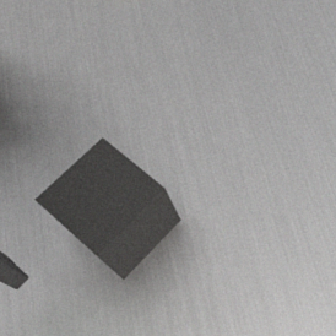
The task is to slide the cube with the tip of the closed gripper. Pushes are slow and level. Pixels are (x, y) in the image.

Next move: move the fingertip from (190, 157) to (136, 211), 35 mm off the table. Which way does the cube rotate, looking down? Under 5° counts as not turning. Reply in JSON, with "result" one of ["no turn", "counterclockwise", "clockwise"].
{"result": "clockwise"}
